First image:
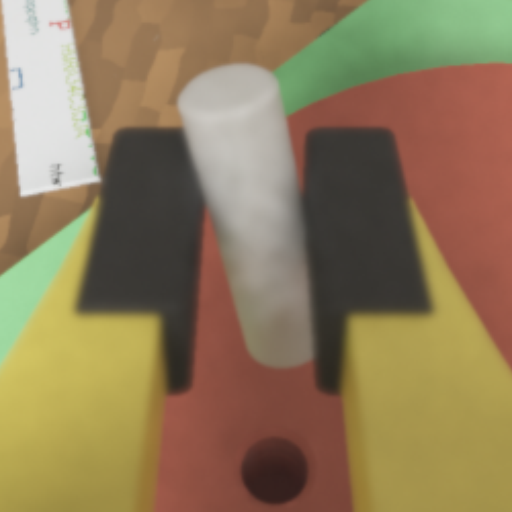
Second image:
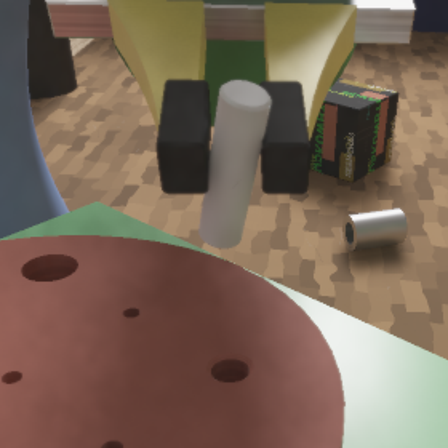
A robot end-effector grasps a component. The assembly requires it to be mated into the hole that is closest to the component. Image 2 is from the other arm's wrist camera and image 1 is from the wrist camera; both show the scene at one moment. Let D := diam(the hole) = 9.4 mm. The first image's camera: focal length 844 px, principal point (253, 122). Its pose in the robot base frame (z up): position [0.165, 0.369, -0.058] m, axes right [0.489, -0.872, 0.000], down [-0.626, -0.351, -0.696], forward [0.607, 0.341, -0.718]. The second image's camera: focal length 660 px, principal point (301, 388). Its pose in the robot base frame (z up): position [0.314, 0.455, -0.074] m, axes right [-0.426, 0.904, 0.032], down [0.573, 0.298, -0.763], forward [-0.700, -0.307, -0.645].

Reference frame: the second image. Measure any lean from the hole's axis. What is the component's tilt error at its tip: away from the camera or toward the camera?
The tip is off by 14° away from the camera.
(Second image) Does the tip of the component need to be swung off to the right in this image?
Yes.
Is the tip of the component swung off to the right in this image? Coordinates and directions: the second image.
No.
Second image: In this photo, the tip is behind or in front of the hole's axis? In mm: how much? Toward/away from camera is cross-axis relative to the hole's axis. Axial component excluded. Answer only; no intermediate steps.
behind, 0.3 mm
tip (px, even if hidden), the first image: (288, 338)
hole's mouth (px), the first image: (274, 466)
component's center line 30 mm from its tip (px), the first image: (230, 102)
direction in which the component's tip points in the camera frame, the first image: [0.19, 0.83, 0.53]
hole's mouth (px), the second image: (230, 367)
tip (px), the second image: (219, 235)
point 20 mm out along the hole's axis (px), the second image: (226, 296)
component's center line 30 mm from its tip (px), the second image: (244, 101)
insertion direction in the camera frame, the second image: [-0.03, 0.76, 0.65]
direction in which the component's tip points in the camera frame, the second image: [-0.24, 0.59, 0.77]
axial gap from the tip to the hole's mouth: 34.6 mm
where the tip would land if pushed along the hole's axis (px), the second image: (226, 366)
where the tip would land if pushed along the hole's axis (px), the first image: (280, 468)
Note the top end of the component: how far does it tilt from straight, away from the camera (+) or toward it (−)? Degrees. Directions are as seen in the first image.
12°
